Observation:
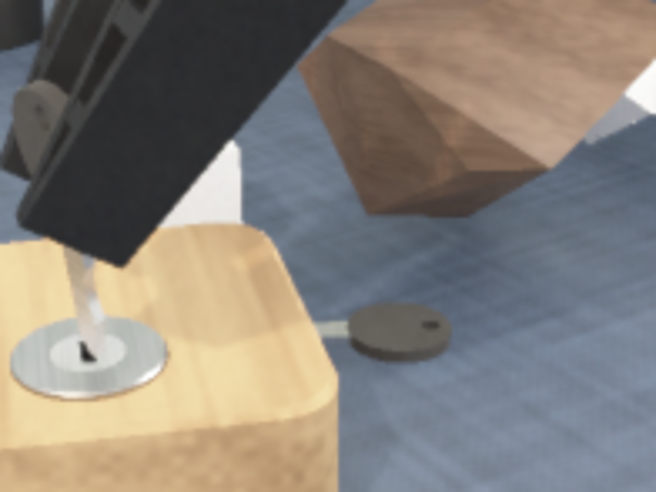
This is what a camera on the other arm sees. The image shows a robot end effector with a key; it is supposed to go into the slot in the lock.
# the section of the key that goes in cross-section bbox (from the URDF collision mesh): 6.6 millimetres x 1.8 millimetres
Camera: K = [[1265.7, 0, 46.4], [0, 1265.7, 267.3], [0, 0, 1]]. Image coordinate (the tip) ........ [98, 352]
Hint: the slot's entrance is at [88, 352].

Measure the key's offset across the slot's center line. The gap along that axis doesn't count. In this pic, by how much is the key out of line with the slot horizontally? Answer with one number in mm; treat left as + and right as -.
-1.6 mm
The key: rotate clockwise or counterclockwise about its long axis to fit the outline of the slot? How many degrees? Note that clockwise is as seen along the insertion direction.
Hard to tell from this view: probably between 53° clockwise and 15° clockwise. A closer look or another angle would help.
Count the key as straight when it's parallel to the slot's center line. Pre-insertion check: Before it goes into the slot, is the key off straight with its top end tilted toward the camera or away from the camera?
Its top end is tilted 11° toward the camera.
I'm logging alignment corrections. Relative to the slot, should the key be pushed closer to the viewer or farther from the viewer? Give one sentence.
It should be pushed farther from the viewer.
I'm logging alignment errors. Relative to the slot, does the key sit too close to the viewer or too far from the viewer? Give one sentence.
It sits too close to the viewer.
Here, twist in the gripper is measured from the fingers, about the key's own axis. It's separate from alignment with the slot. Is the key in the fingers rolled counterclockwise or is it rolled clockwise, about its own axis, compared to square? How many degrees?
Can't tell exactly from this view: probably between 10° clockwise and 29° counterclockwise. I'd look again from closer, or from another side.
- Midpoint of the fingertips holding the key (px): [56, 212]
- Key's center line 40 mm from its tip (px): [56, 140]
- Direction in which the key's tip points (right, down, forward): [0.17, 0.79, 0.59]
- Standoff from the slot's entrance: 0.20 cm
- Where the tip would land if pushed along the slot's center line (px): [98, 362]
